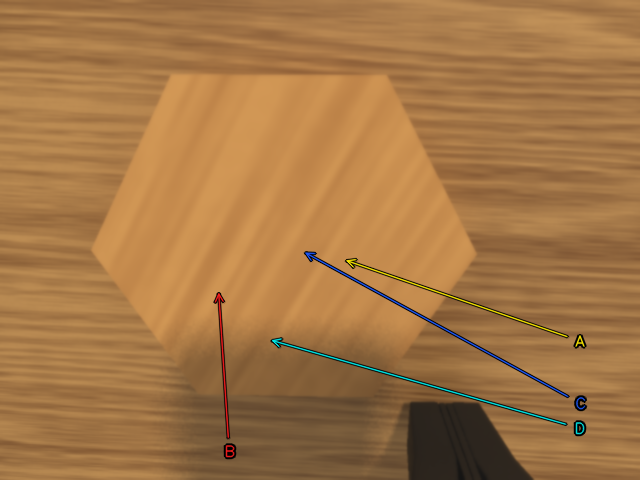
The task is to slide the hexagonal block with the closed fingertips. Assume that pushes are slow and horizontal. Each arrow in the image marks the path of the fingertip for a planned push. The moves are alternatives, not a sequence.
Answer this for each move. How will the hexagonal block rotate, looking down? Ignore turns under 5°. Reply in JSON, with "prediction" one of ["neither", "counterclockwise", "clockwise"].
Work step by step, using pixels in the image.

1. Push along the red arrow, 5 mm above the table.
Center of mass: (285, 242)
Path: (228, 437) to (218, 293)
Looking along the push, its line passes 16 mm left of the center of mass.
Pushing on the left turns it clockwise.
Answer: {"prediction": "clockwise"}

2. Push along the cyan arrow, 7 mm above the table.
Center of mass: (285, 242)
Path: (565, 424) to (272, 340)
Looking along the push, its line passes 24 mm left of the center of mass.
Pushing on the left turns it clockwise.
Answer: {"prediction": "clockwise"}
